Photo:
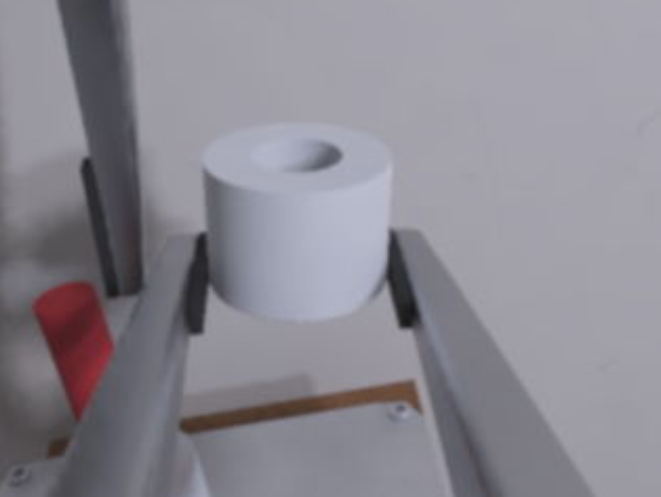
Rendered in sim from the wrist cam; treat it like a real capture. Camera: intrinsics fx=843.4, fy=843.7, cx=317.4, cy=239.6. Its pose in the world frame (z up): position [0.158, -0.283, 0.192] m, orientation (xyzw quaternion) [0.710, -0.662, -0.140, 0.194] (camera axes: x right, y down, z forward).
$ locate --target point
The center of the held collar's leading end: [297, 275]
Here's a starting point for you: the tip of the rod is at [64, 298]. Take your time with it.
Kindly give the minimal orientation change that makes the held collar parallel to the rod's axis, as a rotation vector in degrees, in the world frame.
[0, 0, 10]

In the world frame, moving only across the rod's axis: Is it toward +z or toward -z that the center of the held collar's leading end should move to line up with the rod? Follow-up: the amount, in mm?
-z, 13 mm

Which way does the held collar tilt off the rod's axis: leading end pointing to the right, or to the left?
Left

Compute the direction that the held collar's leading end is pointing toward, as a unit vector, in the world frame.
[-1.00, -0.08, 0.00]

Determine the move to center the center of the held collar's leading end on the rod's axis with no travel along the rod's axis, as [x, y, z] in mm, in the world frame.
[-10.1, 40.1, -12.7]

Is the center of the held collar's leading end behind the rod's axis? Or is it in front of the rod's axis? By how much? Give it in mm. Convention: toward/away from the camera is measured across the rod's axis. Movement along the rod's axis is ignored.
In front, 22 mm

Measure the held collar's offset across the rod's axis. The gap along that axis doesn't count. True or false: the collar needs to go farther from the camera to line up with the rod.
True

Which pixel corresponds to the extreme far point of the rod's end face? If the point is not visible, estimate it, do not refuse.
[63, 283]

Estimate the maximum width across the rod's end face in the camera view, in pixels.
66 px

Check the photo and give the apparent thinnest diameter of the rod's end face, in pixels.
28 px

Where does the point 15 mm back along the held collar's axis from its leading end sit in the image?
[297, 187]

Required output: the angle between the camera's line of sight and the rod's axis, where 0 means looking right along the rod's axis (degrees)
63°

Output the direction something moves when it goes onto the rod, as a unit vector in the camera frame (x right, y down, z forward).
[0.16, 0.87, 0.46]

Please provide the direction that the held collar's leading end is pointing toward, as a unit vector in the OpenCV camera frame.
[0.00, 0.89, 0.46]

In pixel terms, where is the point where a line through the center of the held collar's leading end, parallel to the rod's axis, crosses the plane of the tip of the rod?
[301, 295]

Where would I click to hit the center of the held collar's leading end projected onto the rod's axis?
[57, 279]
